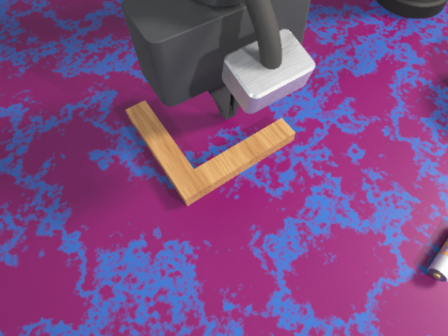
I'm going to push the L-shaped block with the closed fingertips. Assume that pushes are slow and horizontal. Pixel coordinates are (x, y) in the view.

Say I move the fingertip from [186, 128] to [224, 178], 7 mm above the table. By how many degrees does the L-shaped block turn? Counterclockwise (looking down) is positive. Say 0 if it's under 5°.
0
